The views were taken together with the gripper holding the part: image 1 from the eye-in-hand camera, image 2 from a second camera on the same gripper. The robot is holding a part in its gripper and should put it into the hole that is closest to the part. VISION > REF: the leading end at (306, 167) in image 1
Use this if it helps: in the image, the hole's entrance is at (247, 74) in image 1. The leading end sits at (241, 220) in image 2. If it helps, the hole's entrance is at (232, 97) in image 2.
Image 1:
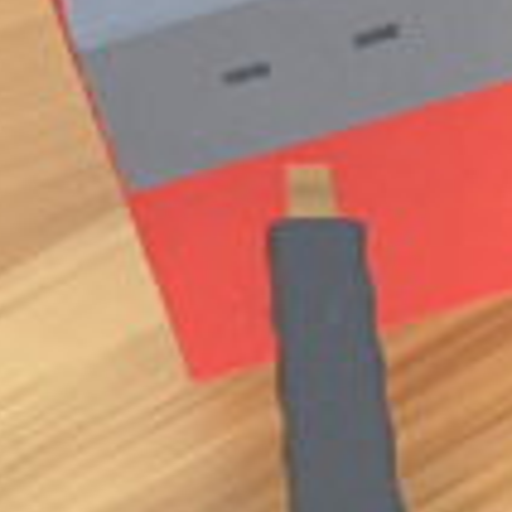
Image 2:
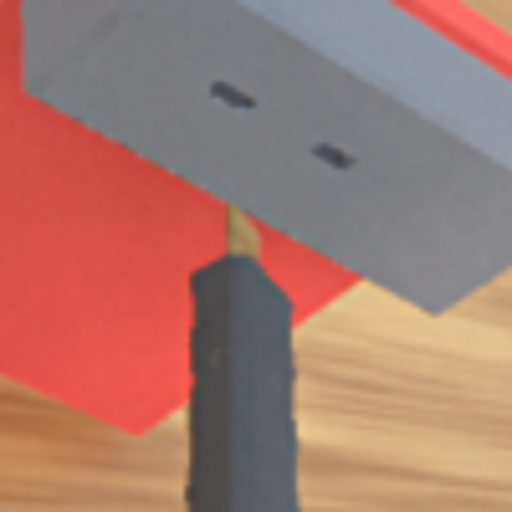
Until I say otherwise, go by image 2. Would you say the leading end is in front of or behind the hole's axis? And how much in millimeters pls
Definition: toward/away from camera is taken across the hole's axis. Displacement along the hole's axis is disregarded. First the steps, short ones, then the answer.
Image 2: leading end at (241, 220), hole at (232, 97)
Image 1: leading end at (306, 167), hole at (247, 74)
Let g be the gap along the axis, d the offset away from image 2's camera, and s the offset to the right in image 2
s ≈ -0.6 mm
In image 2 it looks 10.8 mm out along the axis: 0.71 g + 0.7 d = 10.8
In image 1 it looks 2.6 mm across the axis (right is positive): 0.72 d + 0.7 s = 2.6
Solving: g = 11.1 mm, d = 4.2 mm
Answer: Behind, 4.2 mm

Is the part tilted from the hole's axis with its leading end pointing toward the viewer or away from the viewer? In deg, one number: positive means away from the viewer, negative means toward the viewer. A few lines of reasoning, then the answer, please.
If it were straight, the part would be seen about 49° from end-on
It's seen about 41° from end-on
Its tail end leans 49 - 41 = 8° toward the viewer, so its leading end points away from the viewer
Answer: 8

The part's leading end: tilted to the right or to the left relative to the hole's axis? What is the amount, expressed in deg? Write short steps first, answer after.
Leading end at (241, 220)
30 mm back along its center line: (243, 479)
If it were straight, that would be at (276, 510)
The difference has a component of 28.8 px to the left
At about 13.08 px/mm, that's 28.8 / 13.08 = 2.2 mm
Its tail end leans asin(2.2 / 30) = 4° that way, so its leading end points to the right
Answer: Right, 4°
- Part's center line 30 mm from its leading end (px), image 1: (335, 424)
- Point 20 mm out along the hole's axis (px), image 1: (294, 220)
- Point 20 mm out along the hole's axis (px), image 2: (253, 267)
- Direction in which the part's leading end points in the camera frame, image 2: [0.09, -0.65, 0.75]
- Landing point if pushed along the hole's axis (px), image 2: (229, 129)
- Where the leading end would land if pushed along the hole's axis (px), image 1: (279, 89)
